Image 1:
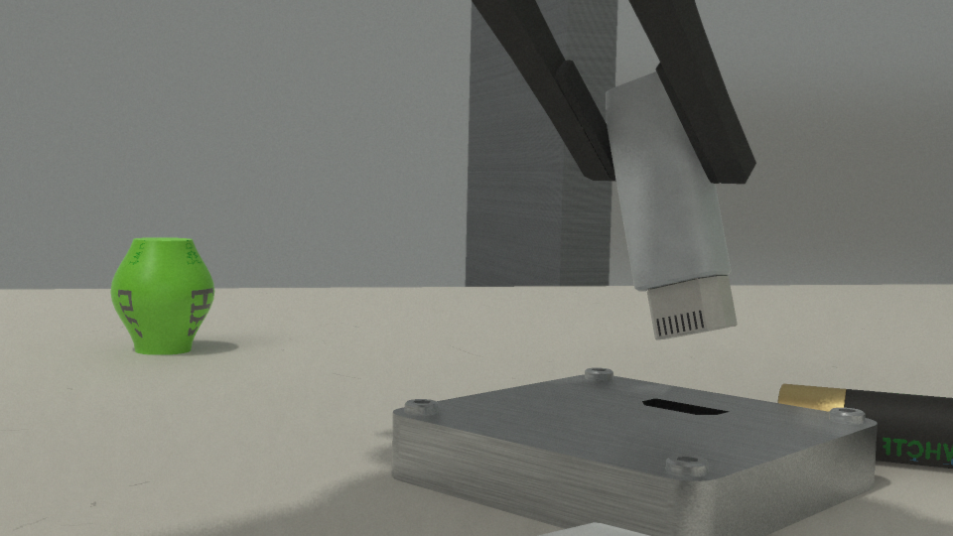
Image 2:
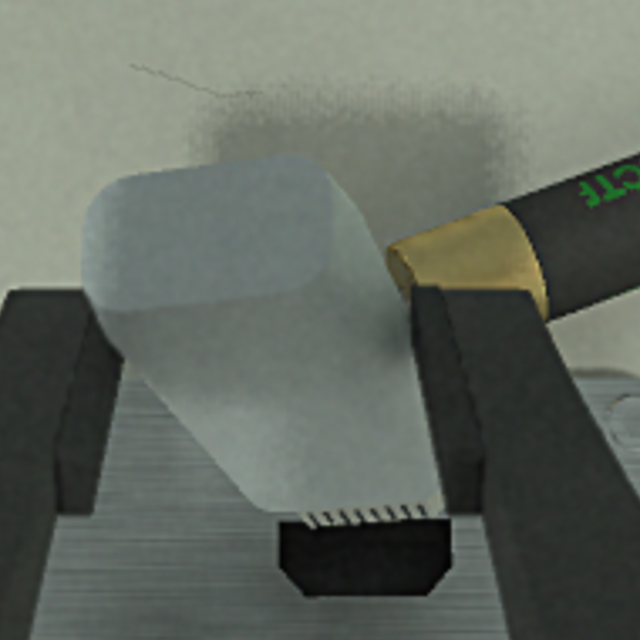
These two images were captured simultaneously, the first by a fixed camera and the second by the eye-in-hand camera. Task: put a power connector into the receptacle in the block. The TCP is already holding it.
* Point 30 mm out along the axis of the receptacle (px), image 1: [686, 256]
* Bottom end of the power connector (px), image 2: [372, 485]
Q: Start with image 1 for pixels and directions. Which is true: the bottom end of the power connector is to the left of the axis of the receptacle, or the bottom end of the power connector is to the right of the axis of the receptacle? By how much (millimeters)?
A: 1.6 mm right
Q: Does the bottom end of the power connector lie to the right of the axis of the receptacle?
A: Yes
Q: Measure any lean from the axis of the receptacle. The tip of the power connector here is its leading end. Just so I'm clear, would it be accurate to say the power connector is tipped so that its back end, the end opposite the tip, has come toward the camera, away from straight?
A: No
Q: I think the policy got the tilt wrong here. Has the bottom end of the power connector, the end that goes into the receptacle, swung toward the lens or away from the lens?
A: toward
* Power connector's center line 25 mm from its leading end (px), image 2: [305, 384]
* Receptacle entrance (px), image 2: [365, 557]
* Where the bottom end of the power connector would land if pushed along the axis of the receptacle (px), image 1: [689, 405]
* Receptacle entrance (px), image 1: [681, 407]
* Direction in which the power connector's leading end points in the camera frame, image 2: [0.27, 0.43, 0.86]
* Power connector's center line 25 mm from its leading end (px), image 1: [670, 211]
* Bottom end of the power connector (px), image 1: [691, 333]
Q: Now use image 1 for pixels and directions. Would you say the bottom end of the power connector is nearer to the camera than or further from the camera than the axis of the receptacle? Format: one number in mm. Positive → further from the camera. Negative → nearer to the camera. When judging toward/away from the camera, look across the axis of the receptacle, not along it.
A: 2.5
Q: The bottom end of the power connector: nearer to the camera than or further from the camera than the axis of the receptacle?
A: Further
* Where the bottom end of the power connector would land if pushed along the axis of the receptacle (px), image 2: [364, 529]
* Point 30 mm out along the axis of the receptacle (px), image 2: [383, 463]
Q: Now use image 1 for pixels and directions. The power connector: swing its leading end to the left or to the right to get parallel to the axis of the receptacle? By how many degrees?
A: 12 degrees left
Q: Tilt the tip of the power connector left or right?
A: Left
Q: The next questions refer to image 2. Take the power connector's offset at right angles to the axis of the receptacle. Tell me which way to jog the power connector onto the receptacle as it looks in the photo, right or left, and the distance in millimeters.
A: Right, 0.6 millimeters
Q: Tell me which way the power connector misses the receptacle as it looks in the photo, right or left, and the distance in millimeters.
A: Left, 0.6 millimeters
